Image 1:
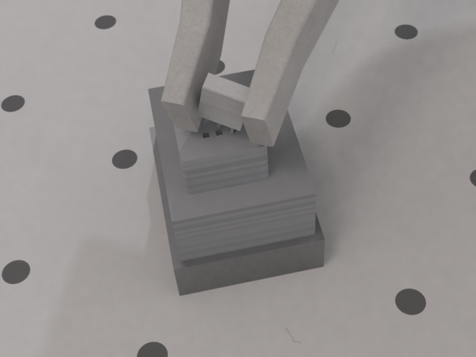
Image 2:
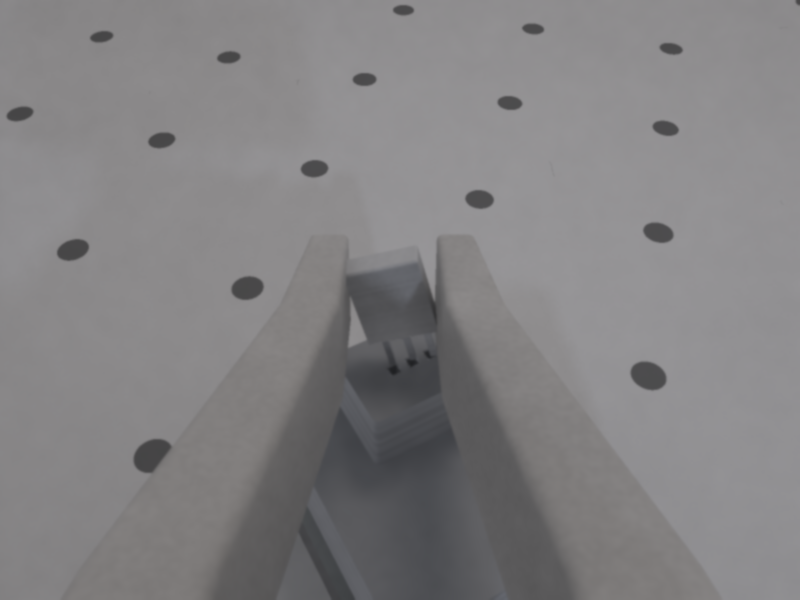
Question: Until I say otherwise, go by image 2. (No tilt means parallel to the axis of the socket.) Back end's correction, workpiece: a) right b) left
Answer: a
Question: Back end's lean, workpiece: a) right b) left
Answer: b
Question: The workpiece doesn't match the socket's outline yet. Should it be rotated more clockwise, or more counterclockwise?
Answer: It should be rotated more counterclockwise.
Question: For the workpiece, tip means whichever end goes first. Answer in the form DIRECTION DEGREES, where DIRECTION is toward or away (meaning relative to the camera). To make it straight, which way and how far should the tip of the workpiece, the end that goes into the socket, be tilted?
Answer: away 10
